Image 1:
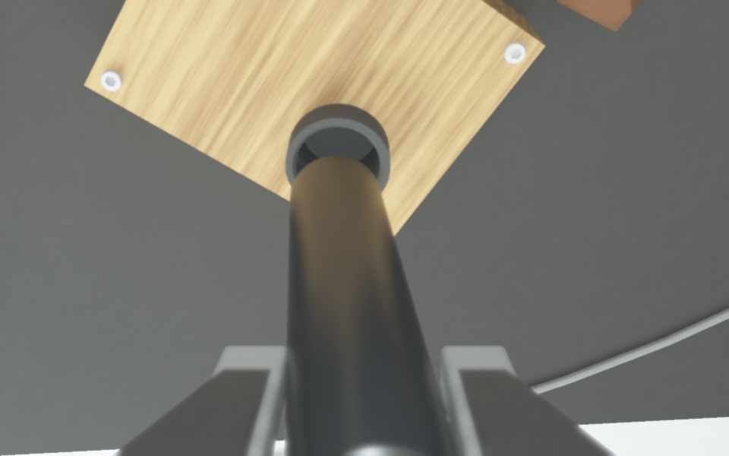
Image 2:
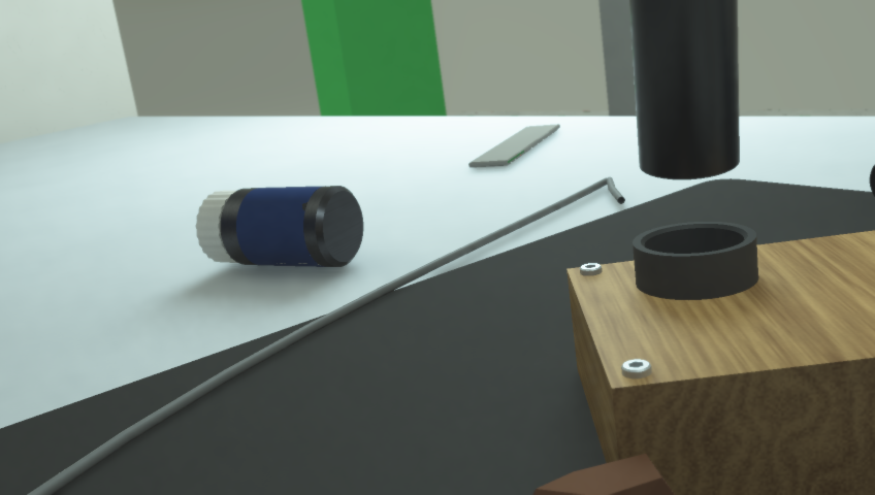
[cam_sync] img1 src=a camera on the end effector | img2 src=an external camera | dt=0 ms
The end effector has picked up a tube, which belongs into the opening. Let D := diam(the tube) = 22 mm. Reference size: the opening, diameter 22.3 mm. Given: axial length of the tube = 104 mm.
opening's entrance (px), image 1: [337, 167]
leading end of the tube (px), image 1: [335, 199]
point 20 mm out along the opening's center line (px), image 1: [335, 203]
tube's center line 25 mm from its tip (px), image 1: [341, 242]
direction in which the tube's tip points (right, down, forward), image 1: [-0.08, -0.40, 0.91]
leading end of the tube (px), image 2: [688, 162]
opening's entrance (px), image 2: [693, 237]
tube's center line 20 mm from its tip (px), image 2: [685, 75]
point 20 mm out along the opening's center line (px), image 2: [687, 152]
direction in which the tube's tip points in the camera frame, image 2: [0.14, 0.91, 0.40]
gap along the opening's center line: 1.78 cm
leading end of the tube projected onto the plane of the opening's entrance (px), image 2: [694, 237]
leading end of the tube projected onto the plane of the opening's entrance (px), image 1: [337, 167]

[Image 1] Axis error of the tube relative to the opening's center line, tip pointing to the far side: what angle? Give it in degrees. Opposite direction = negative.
7

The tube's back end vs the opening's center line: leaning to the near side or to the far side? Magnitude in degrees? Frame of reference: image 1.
7° to the near side

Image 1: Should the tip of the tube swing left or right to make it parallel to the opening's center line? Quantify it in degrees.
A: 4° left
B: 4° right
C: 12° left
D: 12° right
B

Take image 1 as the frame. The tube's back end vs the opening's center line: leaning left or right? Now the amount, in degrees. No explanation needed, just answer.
4° right

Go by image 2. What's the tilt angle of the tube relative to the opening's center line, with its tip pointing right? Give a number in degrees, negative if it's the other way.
-2
